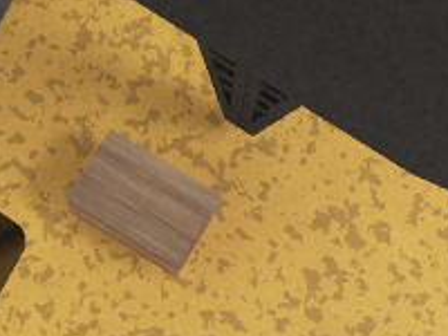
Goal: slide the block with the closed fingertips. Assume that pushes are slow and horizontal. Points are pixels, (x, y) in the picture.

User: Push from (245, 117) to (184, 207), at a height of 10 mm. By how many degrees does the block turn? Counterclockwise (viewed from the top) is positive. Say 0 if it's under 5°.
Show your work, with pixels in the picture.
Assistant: In the picture, it goes mostly down.
The center of mass is at (144, 204).
The push's line passes right of the center of mass.
Pushing down, right of the center of mass, turns it clockwise.
Answer: -17
